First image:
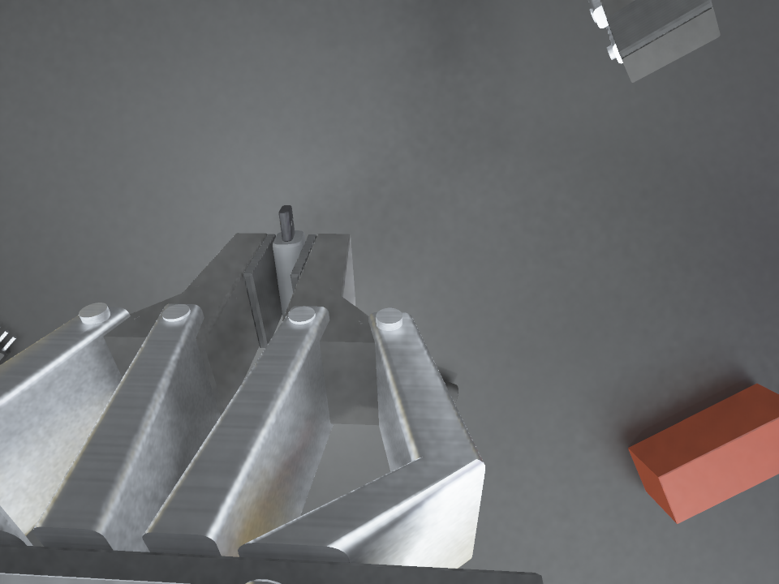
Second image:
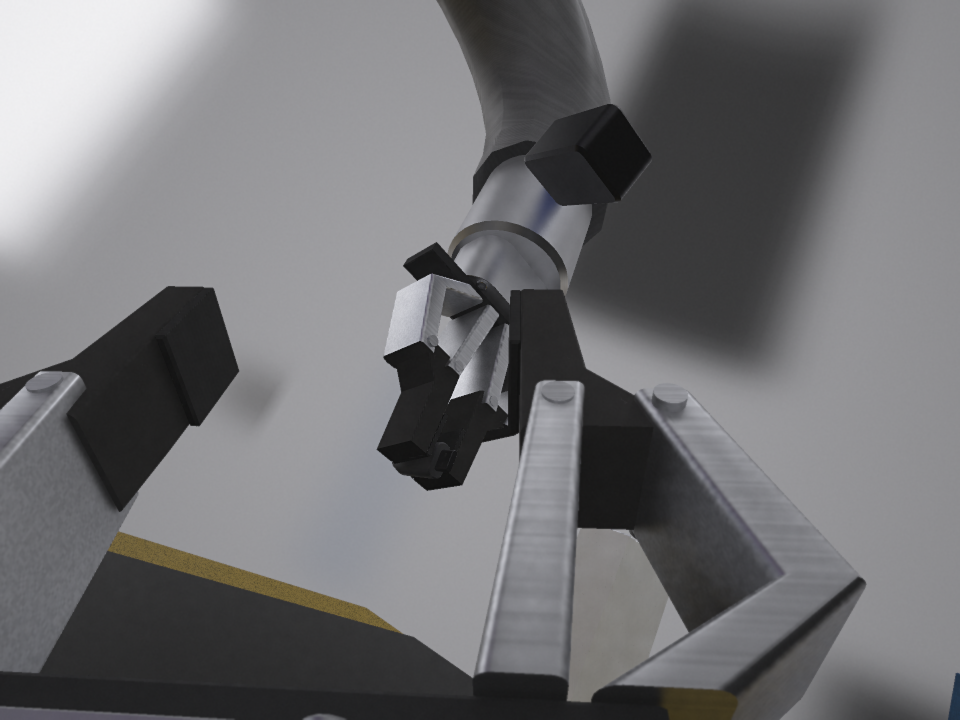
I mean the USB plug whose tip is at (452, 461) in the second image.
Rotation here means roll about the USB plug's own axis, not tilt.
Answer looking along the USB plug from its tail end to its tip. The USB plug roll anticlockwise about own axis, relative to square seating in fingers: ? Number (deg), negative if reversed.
-10
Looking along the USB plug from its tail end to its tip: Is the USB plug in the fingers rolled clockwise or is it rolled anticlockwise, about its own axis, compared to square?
clockwise
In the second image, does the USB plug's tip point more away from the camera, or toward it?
toward
